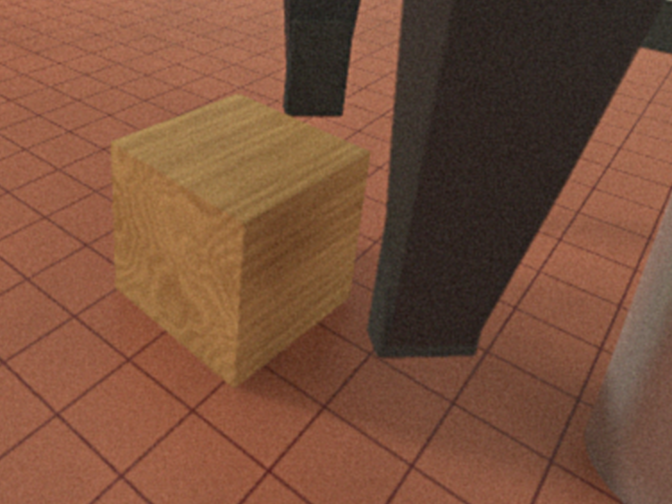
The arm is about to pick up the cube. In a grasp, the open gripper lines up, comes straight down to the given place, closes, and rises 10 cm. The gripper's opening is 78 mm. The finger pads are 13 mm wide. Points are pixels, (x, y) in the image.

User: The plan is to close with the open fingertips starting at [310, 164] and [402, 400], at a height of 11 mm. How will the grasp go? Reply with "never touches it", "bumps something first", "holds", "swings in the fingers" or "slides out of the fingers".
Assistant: slides out of the fingers
